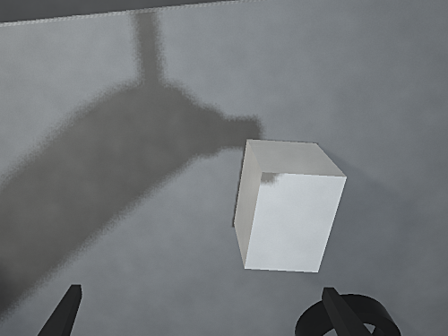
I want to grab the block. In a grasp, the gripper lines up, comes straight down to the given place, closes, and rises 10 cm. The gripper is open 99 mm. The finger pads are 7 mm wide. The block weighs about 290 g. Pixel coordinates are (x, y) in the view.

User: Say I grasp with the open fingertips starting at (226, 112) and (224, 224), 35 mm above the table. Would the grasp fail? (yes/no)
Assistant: yes
